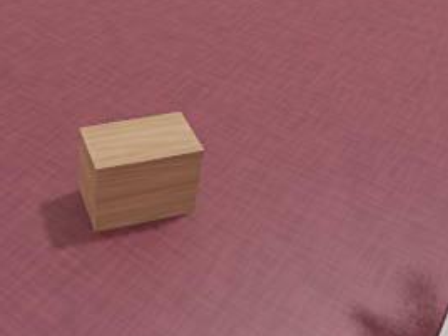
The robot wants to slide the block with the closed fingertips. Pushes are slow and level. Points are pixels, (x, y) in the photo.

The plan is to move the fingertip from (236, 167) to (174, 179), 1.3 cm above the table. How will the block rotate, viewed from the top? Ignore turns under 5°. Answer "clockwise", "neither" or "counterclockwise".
neither
